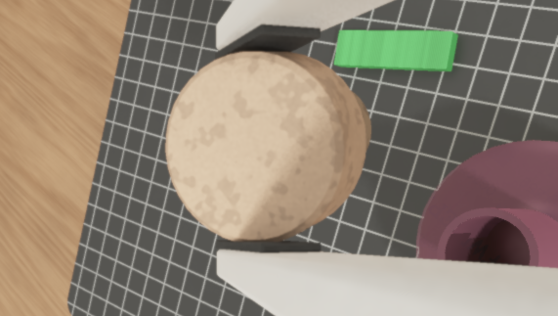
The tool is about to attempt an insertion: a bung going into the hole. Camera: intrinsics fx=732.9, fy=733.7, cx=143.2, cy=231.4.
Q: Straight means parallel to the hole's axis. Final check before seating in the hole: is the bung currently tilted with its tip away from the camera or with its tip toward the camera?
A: It is tilted with its tip 9° away from the camera.
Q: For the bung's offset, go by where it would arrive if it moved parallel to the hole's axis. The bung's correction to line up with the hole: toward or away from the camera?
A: Toward
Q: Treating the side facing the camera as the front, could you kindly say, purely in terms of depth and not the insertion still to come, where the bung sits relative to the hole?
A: Behind it
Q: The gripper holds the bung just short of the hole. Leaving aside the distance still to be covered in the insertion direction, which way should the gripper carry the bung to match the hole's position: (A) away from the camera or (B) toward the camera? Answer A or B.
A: B
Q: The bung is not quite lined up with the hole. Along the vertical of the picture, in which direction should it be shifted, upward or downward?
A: Downward
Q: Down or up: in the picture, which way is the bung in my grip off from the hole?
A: up
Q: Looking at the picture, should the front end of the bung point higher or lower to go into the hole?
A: lower
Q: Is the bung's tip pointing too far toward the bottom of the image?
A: No
